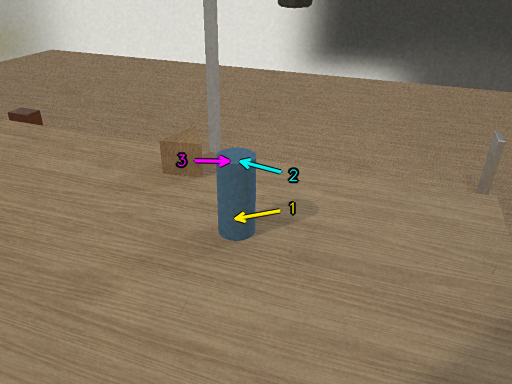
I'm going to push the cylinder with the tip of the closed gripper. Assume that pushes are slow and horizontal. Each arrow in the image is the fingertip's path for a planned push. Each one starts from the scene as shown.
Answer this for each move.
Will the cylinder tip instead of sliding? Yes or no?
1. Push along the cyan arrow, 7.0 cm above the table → Yes
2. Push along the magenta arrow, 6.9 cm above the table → Yes
